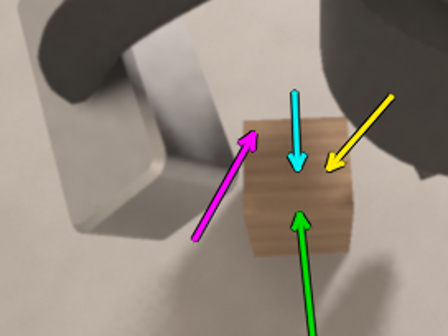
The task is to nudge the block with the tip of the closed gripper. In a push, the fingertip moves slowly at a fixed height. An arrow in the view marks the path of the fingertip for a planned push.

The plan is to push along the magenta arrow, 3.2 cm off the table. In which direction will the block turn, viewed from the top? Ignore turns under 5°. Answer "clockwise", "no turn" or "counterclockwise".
clockwise
